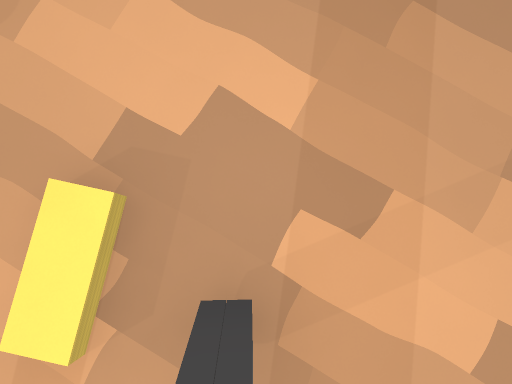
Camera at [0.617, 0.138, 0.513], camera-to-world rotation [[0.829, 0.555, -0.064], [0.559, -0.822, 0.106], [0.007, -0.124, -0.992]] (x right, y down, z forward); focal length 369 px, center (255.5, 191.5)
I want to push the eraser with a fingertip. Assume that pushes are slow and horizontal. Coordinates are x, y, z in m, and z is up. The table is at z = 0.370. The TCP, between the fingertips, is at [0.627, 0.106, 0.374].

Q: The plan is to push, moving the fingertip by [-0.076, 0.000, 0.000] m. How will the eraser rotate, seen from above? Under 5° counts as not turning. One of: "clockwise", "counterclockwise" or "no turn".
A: counterclockwise
